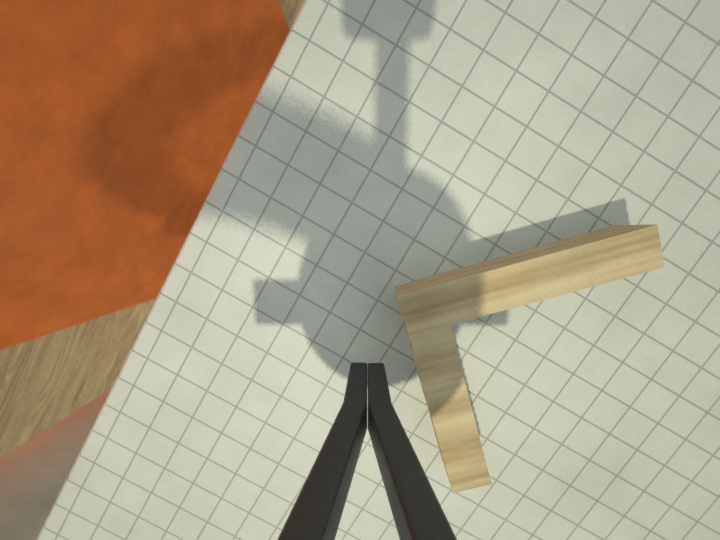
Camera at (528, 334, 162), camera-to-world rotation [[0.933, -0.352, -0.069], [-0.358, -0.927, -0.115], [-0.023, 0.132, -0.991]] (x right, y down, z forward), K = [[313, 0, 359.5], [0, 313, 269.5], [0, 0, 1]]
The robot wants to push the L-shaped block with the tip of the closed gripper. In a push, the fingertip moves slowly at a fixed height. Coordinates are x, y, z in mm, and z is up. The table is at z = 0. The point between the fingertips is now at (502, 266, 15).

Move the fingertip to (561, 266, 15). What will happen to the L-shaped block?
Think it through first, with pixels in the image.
The push goes from (367, 376) to (483, 335).
In the image, it goes mostly right.
The center of mass is at (485, 330).
The push's line passes through the center of mass.
Pushing right, through the center of mass, slides it with almost no turn.
Answer: It slides along with almost no turn.
